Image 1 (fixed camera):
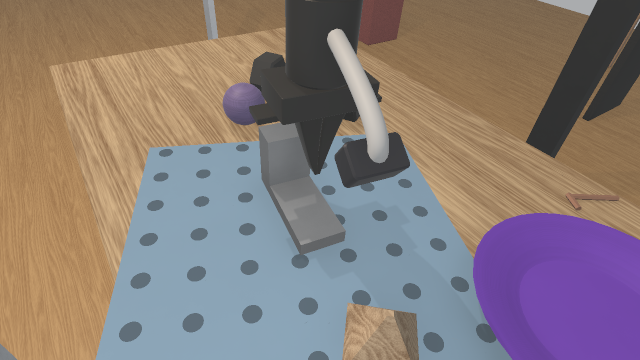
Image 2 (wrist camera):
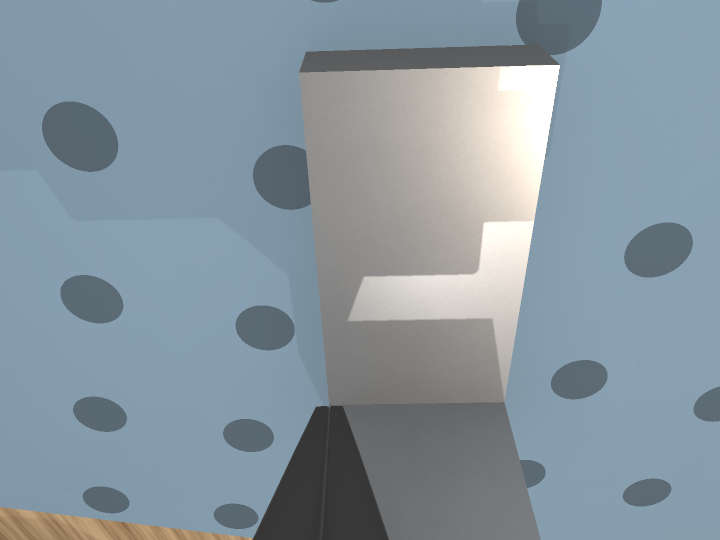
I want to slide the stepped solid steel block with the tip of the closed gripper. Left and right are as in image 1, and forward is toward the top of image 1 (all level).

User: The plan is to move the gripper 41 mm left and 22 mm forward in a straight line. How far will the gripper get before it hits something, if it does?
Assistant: About 9 mm
